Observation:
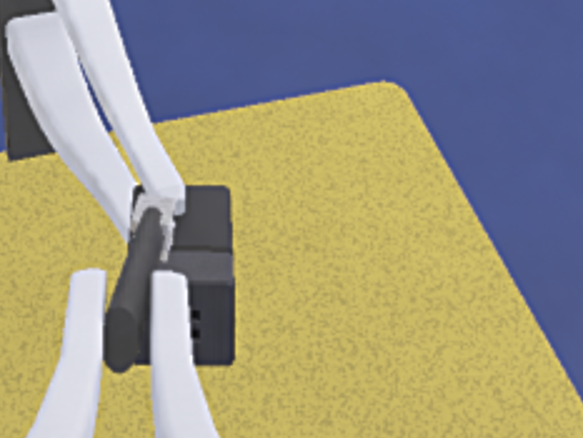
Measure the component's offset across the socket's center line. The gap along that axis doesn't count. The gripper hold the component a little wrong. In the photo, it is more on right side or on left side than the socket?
Left side
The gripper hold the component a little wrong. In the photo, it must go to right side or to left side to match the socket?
Right side
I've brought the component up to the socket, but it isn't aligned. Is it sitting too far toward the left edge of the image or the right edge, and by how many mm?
The left edge, 3.9 mm
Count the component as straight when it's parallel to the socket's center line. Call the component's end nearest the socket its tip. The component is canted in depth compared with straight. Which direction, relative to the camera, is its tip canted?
Away from the camera
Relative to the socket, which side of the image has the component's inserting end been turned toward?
Right
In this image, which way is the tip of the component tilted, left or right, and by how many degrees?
Right, 6 degrees
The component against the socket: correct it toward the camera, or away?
away
